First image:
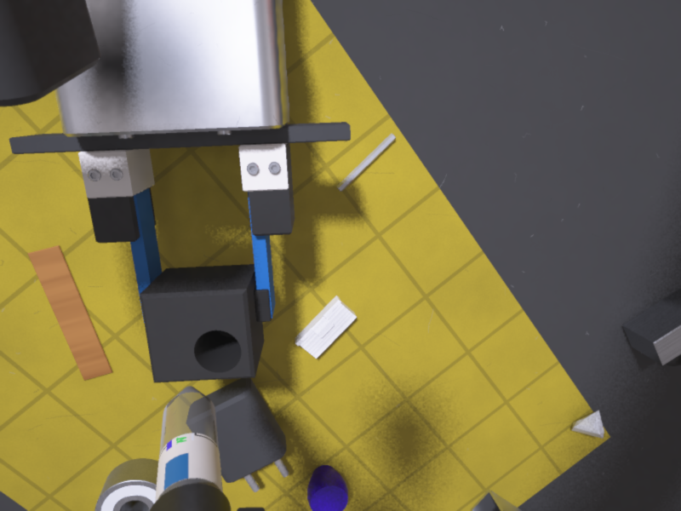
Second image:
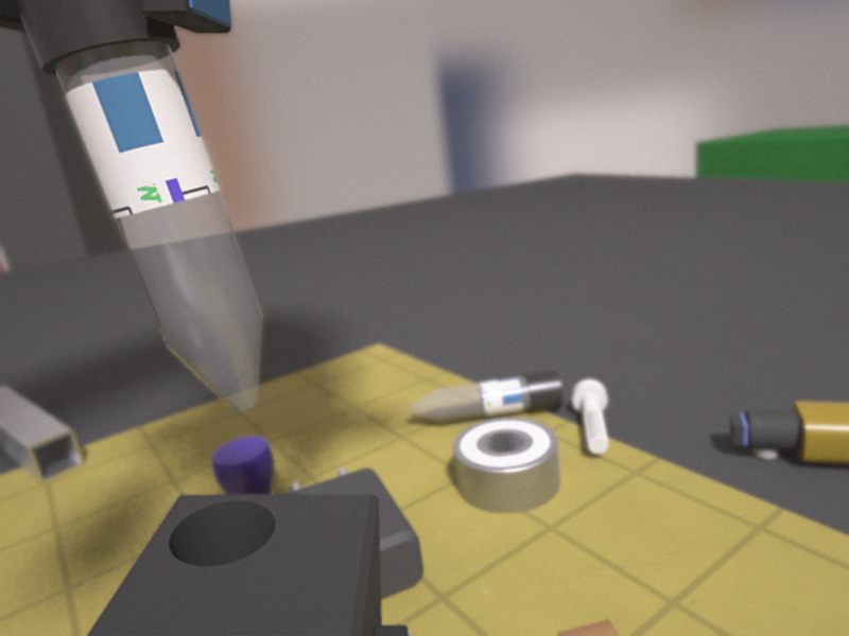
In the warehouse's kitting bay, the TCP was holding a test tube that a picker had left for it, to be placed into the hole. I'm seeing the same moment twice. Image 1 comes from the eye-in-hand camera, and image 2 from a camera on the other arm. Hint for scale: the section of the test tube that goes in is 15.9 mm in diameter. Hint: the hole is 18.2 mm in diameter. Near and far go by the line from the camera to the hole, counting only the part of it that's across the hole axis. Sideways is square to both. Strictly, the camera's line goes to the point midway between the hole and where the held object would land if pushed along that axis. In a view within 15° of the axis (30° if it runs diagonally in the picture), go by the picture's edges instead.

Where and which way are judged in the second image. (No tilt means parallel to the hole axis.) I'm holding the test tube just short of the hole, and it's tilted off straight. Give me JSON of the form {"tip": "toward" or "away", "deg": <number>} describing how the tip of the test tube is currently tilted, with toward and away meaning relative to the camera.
{"tip": "toward", "deg": 6}
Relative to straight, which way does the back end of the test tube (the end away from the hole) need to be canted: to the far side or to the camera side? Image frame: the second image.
Camera side
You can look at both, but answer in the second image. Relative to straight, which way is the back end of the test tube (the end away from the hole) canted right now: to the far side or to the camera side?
Far side
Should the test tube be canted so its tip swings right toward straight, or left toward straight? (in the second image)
Left
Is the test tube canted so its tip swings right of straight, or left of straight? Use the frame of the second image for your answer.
Right
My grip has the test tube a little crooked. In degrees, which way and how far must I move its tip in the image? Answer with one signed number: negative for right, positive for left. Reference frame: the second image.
13°
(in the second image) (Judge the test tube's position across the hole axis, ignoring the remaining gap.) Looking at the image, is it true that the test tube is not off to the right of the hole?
No
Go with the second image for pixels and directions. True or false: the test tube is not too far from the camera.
False
